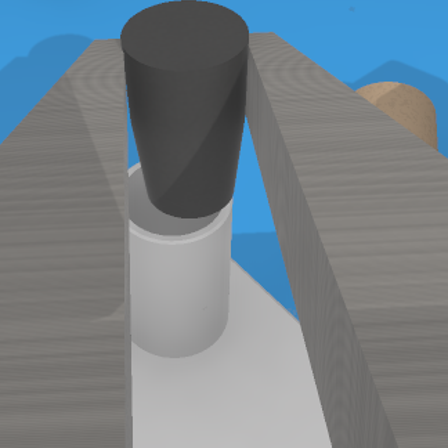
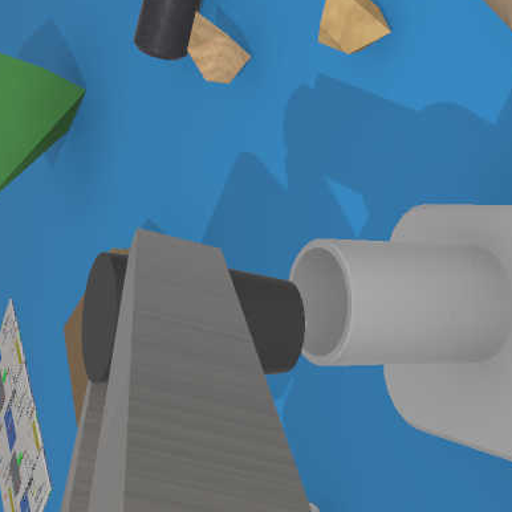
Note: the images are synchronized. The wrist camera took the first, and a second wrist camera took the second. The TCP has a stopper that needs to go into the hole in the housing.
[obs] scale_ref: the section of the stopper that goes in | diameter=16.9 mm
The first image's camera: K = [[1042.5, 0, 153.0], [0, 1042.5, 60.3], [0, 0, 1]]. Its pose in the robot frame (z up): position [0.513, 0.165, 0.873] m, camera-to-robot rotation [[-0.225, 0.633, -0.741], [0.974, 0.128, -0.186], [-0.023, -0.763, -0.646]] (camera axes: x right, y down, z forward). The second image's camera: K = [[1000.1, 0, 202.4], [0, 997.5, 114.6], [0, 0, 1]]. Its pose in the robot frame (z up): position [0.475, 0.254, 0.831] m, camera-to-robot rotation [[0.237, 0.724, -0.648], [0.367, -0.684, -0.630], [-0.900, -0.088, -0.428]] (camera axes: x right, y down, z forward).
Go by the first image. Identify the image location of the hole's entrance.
(172, 195)
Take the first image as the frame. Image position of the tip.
(190, 188)
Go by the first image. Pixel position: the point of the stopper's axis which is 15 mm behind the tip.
(187, 111)
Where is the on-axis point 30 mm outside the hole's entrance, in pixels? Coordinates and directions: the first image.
(170, 59)
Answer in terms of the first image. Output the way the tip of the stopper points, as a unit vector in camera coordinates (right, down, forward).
[0.05, 0.82, 0.57]
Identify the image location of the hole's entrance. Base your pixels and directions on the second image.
(317, 301)
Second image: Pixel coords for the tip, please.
(284, 326)
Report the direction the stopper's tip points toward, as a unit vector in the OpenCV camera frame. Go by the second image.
[0.93, 0.12, 0.34]
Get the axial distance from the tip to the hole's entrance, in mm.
11 mm
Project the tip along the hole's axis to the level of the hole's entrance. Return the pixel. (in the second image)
(345, 325)
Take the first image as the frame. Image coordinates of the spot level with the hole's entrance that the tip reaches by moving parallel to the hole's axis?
(190, 234)
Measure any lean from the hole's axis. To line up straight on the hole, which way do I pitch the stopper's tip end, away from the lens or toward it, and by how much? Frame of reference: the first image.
Away from the lens, 5°
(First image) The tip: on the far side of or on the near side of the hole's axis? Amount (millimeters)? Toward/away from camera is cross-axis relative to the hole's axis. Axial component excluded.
Near side, 8 mm
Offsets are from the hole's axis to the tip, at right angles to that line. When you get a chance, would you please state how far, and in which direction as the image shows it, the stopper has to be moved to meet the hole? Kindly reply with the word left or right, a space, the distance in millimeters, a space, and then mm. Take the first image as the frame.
left 3 mm
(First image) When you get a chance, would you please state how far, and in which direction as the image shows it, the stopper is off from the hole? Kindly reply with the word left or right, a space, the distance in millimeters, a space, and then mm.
right 3 mm
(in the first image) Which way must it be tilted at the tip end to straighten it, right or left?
left
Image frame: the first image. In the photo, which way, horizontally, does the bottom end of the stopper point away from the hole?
Right
